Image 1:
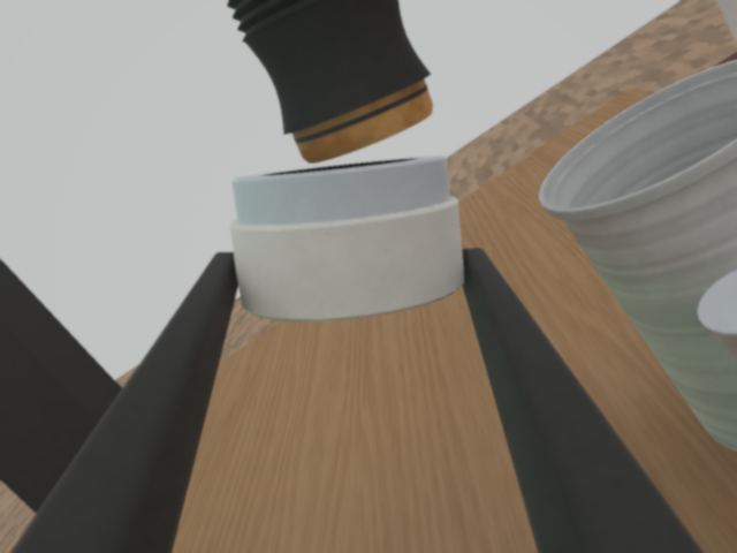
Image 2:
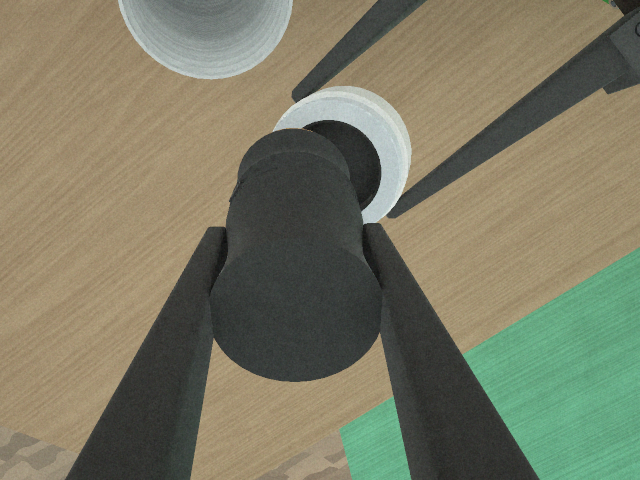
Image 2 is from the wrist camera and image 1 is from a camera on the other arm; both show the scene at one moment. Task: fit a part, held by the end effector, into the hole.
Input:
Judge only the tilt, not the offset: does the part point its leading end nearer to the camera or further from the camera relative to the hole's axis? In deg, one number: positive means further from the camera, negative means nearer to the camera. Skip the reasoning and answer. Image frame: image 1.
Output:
7

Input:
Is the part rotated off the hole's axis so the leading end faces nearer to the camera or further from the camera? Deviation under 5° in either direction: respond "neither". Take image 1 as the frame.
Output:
further
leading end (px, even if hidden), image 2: (293, 173)
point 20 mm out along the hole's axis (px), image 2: (314, 190)
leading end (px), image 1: (369, 137)

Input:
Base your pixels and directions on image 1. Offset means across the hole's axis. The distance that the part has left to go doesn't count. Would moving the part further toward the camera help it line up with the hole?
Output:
Yes

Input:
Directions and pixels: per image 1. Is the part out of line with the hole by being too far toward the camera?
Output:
No
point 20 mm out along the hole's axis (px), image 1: (326, 55)
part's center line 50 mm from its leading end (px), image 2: (295, 266)
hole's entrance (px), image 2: (330, 171)
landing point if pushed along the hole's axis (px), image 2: (297, 169)
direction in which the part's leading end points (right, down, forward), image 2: [-0.05, -0.48, 0.88]
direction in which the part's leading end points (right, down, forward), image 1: [0.37, 0.88, 0.30]

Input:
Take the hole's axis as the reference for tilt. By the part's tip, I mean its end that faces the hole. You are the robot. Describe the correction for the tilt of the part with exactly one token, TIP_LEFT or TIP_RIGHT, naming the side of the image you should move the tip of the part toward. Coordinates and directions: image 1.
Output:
TIP_LEFT
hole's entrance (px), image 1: (339, 166)
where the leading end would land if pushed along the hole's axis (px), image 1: (372, 162)

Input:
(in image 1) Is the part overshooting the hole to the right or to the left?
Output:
right
